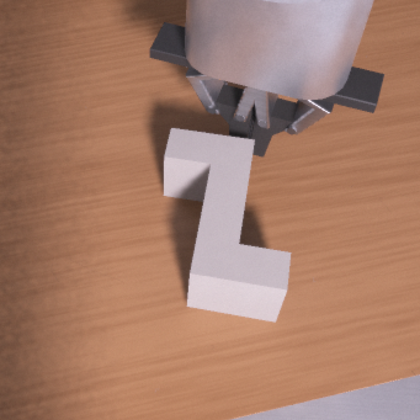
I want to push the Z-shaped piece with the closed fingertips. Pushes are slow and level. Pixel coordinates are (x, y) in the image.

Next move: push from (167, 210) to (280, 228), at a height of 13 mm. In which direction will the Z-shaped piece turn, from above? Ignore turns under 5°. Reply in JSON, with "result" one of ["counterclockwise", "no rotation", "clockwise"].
{"result": "clockwise"}
